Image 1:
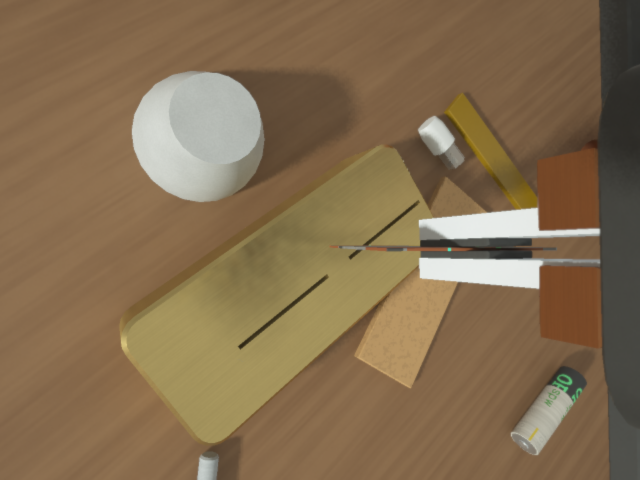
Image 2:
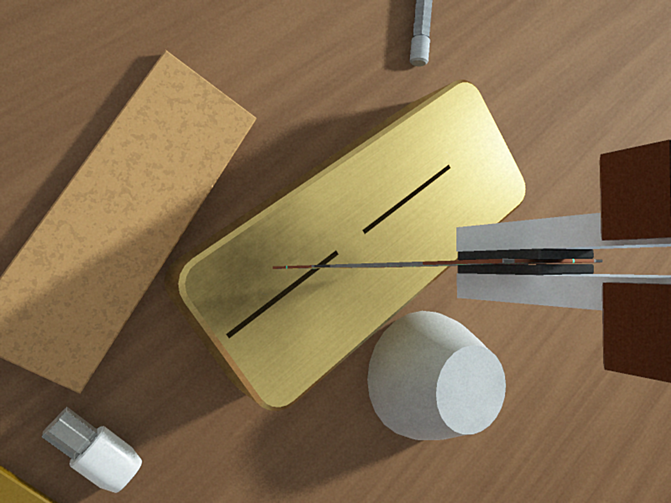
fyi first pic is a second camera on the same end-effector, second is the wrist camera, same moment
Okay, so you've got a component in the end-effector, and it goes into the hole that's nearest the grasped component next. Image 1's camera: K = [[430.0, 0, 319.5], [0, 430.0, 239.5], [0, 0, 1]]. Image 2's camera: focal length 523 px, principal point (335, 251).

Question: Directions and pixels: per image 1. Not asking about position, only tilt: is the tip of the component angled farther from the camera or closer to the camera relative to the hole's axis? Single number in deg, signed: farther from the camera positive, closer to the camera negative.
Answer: 16

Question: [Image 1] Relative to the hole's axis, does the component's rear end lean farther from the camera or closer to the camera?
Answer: closer

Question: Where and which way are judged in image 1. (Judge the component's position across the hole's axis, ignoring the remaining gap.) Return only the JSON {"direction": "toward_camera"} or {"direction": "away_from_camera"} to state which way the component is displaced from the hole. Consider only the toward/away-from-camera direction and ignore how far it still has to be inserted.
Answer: {"direction": "toward_camera"}

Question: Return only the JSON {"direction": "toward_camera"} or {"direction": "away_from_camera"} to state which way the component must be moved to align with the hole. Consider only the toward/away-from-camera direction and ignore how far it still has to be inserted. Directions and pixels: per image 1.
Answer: {"direction": "away_from_camera"}

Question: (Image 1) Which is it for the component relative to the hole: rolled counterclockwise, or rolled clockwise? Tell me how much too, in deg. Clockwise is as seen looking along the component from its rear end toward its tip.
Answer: clockwise, 35°

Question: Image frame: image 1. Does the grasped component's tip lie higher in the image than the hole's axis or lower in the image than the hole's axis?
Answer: lower

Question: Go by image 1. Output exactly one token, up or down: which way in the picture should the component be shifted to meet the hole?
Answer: up

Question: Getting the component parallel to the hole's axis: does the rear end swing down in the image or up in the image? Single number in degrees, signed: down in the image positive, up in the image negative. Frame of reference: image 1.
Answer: 0

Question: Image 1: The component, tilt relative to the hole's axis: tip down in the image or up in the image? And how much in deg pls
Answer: 0°

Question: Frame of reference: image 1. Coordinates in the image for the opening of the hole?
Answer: (385, 228)

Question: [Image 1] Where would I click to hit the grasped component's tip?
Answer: (383, 246)

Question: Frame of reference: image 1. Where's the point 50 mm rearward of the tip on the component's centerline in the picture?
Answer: (424, 247)

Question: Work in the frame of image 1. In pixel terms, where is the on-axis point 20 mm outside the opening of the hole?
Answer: (409, 226)

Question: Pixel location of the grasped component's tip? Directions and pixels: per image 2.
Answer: (331, 267)

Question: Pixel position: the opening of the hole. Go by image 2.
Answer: (285, 292)

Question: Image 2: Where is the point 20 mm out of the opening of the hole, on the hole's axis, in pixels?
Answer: (304, 294)

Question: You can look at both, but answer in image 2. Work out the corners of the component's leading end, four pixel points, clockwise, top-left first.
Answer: (275, 266), (379, 265), (379, 267), (275, 268)

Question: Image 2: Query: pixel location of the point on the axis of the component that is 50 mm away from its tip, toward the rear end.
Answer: (442, 264)

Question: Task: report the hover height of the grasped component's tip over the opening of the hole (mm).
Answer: 15.9 mm

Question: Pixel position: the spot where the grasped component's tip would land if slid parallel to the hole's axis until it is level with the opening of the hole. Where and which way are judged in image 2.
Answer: (314, 266)

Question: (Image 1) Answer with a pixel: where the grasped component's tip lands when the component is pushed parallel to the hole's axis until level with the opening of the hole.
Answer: (365, 246)
